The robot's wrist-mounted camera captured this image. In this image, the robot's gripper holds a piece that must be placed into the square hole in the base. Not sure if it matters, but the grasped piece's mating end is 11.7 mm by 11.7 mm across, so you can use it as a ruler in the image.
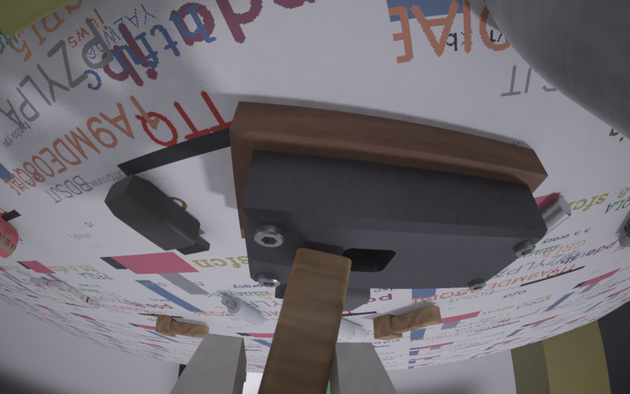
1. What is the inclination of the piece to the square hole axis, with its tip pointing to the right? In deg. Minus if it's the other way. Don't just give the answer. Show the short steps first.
Tip at [322, 264]
20 mm back along its center line: [301, 352]
If it were straight, that would be at [321, 354]
The difference has a component of 19.7 px to the left
At about 5.12 px/mm, that's 19.7 / 5.12 = 3.8 mm
Its tail end leans asin(3.8 / 20) = 11° that way, so its tip points to the right
=> 11
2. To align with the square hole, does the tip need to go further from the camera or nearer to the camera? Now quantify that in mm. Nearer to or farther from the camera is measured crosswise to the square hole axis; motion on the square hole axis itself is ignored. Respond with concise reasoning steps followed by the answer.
Tip at [322, 264], square hole at [365, 261]
Gap along the axis ≈ 1.3 mm
Pushed straight in, it lands at [322, 258]
Its miss has a component of 4.4 px nearer to the camera
Scale that way ≈ 1.89 px/mm
Offset = 4.4 / 1.89 = 2.3 mm
=> further, 2.3 mm
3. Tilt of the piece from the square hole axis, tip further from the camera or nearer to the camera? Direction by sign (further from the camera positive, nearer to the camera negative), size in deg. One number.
2
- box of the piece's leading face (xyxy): [295, 246, 353, 279]
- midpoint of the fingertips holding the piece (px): [288, 353]
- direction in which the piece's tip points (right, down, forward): [0.21, -0.77, 0.61]
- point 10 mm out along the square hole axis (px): [367, 302]
